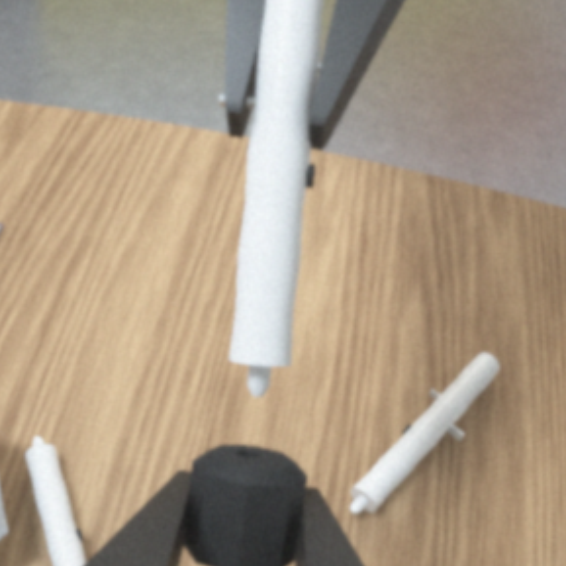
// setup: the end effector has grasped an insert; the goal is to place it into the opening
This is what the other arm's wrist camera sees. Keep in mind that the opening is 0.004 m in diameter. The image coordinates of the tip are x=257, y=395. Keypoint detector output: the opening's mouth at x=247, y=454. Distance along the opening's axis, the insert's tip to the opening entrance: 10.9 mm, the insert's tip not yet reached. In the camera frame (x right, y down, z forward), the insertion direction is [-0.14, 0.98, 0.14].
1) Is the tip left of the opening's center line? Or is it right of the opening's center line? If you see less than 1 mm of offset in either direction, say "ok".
ok
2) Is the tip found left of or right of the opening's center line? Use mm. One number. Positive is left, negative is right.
-0.4
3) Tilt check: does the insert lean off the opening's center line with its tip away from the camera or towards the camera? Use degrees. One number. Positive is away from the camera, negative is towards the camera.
-1.8
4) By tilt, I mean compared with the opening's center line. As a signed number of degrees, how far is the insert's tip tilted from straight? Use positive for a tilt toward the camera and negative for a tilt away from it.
+1.8°
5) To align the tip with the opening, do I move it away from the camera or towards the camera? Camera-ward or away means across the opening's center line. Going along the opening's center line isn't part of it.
Away
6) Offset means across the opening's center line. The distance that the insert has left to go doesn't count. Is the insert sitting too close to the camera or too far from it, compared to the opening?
Too close
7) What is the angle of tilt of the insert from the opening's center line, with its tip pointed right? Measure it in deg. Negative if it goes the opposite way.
2.8
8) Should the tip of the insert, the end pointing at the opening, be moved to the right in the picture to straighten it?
No
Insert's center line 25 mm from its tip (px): x=271, y=240
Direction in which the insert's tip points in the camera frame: [-0.09, 0.99, 0.11]
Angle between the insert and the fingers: 24.1°
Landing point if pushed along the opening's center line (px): x=249, y=460
